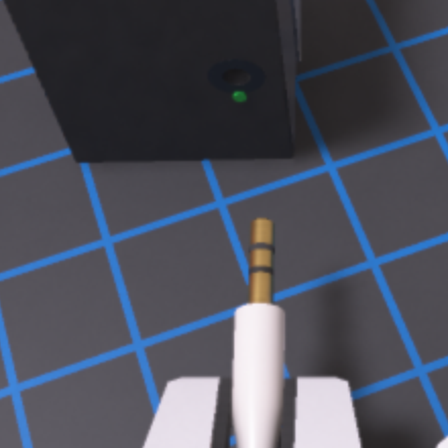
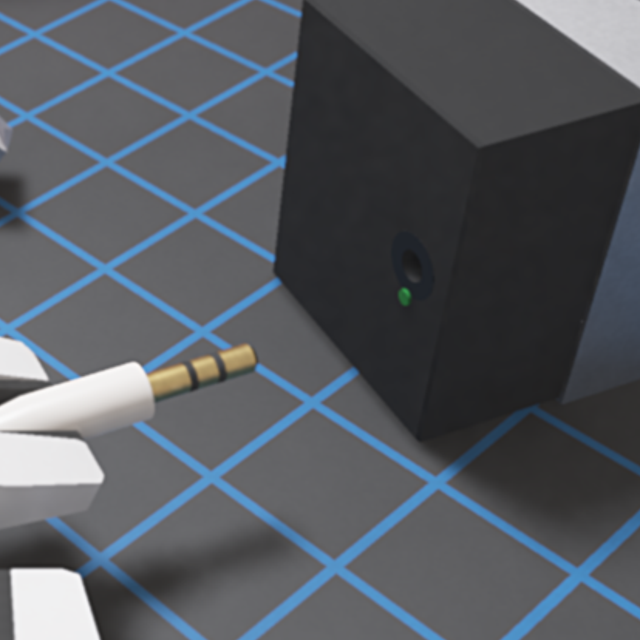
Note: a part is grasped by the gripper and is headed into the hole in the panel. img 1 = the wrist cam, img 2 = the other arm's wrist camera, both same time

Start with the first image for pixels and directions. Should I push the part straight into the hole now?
No. Shift the part 4.6 mm to the left and 2.0 mm toward the viewer. Then push it straight in.
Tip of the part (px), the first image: (262, 221)
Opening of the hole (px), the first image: (236, 76)
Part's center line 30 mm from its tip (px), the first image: (257, 431)
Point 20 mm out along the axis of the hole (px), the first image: (230, 192)
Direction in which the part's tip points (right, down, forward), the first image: [-0.01, -0.86, 0.51]
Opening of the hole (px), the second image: (412, 265)
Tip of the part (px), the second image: (252, 356)
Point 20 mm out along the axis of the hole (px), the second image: (261, 310)
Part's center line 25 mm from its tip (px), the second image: (51, 418)
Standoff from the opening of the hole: 23.4 mm
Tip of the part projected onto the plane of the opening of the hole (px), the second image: (430, 303)
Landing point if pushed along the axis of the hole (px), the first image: (266, 85)
